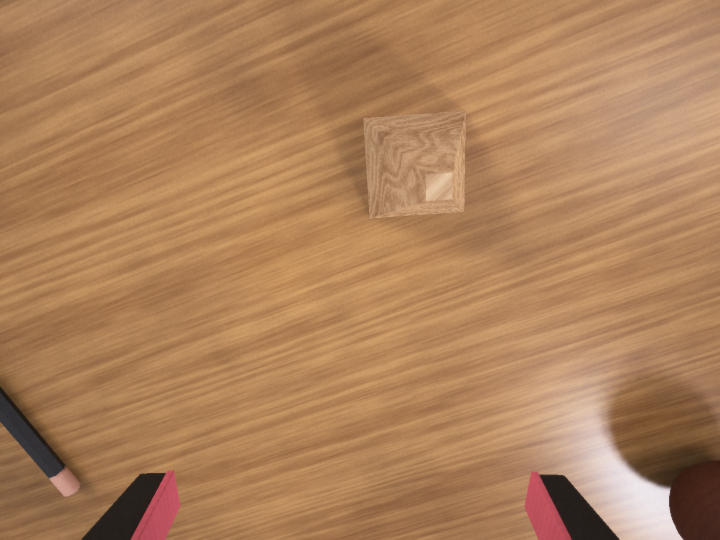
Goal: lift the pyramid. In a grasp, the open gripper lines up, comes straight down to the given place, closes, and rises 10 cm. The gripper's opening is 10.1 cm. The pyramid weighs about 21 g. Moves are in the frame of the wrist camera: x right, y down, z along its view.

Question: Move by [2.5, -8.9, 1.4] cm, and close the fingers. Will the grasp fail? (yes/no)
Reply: no

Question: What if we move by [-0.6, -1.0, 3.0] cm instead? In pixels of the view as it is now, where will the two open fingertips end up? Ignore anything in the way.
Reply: [196, 415] and [476, 416]

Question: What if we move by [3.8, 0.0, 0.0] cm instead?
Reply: [309, 487] and [657, 488]

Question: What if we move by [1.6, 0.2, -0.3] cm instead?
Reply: [230, 499] and [587, 500]

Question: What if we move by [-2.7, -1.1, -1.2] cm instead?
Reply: [55, 470] and [443, 471]

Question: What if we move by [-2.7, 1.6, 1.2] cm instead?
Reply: [109, 516] and [427, 517]

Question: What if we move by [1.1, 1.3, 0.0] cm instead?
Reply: [214, 532] and [563, 533]

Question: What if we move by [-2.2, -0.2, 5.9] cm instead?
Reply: [186, 411] and [421, 413]

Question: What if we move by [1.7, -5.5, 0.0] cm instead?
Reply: [235, 295] and [583, 298]
